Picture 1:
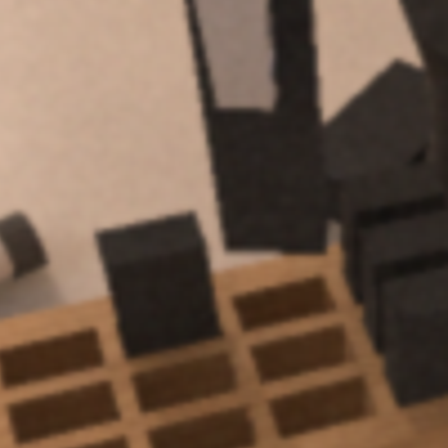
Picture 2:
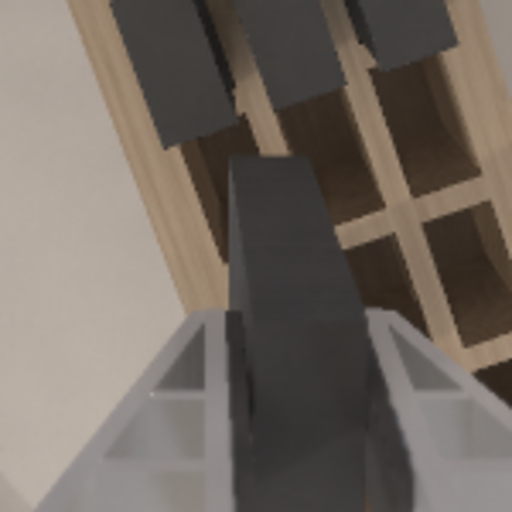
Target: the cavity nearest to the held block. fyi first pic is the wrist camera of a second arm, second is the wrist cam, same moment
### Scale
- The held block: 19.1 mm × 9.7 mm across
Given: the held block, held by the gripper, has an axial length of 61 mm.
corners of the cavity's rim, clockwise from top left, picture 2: [175, 136], [245, 111], [292, 241], [223, 265]
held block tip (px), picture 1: [277, 235]
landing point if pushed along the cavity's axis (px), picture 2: [260, 184]
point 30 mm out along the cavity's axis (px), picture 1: [272, 196]
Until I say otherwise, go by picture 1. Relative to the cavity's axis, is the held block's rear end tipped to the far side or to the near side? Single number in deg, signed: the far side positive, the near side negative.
-1
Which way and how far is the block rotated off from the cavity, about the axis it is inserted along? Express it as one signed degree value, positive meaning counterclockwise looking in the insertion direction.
-20°
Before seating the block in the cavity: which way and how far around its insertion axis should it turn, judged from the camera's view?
counterclockwise 20°
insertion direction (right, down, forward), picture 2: [0.00, -0.19, 0.98]
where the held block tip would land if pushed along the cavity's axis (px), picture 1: [286, 316]
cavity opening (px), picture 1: [283, 303]
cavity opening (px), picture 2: [234, 189]
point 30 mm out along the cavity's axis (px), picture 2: [240, 250]
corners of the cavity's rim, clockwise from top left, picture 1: [229, 295], [323, 274], [337, 310], [242, 332]
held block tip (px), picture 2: [267, 229]
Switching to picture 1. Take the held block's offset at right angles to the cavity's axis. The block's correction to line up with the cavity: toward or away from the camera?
Away
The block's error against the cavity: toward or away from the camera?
Toward
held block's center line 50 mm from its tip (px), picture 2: [298, 378]
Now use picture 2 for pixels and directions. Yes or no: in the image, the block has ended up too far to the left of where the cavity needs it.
No
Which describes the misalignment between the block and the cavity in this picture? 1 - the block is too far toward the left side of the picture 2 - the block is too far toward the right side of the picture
2
